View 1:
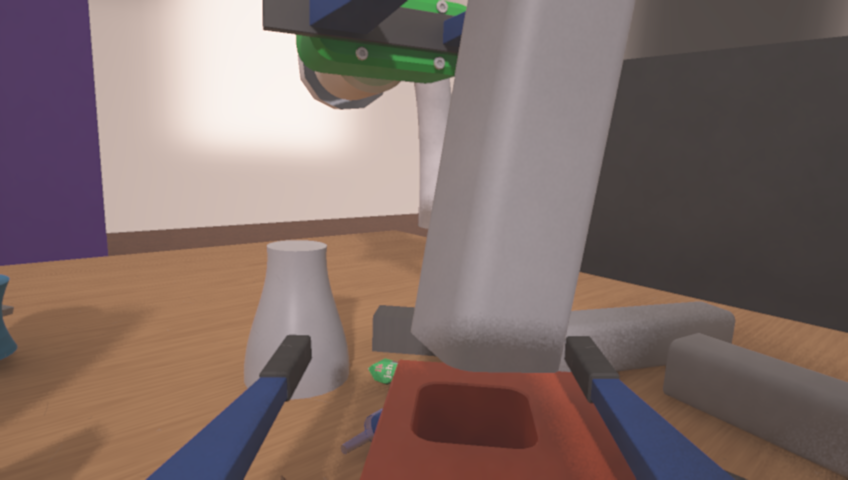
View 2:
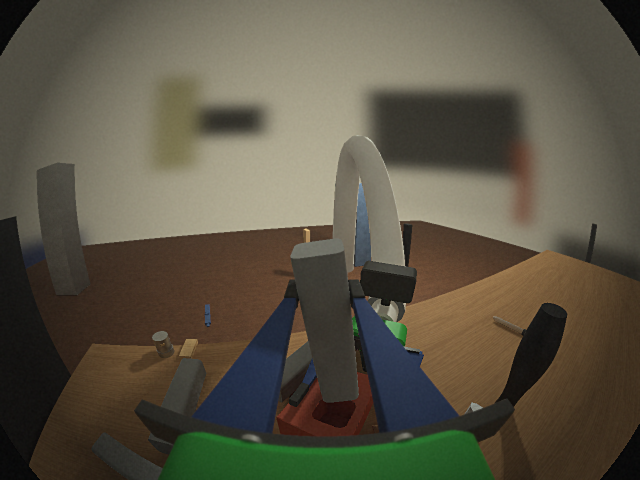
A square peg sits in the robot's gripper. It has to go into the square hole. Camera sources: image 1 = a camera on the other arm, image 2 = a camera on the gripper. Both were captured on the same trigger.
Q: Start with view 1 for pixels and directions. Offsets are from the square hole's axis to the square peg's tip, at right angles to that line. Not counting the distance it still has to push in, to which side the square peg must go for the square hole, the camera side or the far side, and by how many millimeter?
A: To the far side, 10.0 mm.
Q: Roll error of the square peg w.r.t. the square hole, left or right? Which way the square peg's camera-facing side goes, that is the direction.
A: right
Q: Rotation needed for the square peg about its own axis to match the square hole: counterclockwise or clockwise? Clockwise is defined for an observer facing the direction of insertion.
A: clockwise
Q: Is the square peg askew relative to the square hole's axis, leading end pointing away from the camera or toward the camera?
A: toward
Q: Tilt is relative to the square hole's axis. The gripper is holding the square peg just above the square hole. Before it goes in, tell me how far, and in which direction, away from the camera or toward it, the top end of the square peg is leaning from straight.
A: 5 degrees, away from the camera
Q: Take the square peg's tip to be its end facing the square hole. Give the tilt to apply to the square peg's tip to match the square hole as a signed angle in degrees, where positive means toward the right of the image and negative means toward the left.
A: +7°
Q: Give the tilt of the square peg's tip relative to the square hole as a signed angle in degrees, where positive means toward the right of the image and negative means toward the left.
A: -7°
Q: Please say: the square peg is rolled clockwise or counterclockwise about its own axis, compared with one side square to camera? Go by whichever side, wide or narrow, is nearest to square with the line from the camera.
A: counterclockwise
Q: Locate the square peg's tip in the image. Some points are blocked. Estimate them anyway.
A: (481, 348)
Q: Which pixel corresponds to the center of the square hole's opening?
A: (474, 410)
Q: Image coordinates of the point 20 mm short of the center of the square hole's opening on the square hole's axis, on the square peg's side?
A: (478, 341)
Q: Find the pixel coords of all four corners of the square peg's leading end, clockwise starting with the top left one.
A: (404, 326), (501, 332), (568, 373), (453, 371)
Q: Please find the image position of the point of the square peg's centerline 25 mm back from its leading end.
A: (500, 247)
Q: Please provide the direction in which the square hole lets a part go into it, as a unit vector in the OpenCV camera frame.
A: [-0.05, 0.98, 0.19]
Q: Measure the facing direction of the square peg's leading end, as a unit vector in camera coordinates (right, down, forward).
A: [-0.17, 0.98, 0.11]
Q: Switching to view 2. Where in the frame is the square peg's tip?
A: (340, 388)
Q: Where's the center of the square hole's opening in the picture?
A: (334, 410)
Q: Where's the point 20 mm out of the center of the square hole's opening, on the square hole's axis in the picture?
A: (335, 397)
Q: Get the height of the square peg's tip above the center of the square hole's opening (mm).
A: 22.0 mm
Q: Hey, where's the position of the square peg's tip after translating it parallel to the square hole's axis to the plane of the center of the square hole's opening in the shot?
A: (338, 402)
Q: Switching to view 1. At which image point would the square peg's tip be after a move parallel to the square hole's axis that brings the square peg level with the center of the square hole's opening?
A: (475, 431)
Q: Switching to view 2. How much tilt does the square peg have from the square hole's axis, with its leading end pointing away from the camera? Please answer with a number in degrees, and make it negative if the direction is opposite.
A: 2
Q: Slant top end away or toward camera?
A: away
